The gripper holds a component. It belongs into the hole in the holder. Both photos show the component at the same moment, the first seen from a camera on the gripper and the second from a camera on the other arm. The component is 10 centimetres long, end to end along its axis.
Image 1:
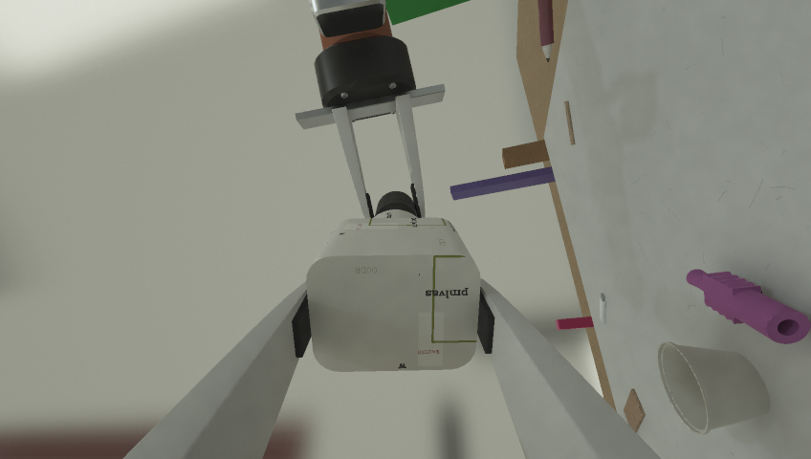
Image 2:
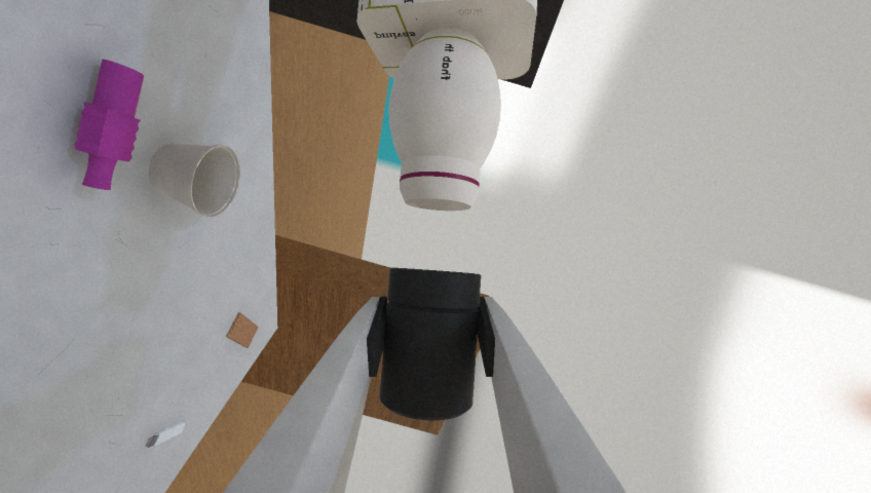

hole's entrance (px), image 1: (395, 224)
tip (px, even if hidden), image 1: (395, 228)
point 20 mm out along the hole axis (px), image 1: (395, 233)
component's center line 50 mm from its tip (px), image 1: (395, 259)
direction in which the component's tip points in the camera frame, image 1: [-0.03, -0.29, 0.96]
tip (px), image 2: (437, 205)
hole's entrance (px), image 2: (435, 270)
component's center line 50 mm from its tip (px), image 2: (448, 62)
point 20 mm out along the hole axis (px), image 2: (439, 213)
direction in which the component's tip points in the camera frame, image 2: [-0.07, 1.00, -0.06]
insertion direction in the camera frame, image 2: [-0.07, 1.00, -0.07]
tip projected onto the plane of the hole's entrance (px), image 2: (433, 270)
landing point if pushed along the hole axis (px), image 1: (395, 219)
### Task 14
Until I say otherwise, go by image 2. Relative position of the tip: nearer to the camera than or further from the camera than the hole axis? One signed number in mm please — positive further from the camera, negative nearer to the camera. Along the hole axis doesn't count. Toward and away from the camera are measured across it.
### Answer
-3.9
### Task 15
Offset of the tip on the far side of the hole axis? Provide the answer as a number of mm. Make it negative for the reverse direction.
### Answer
-3.9
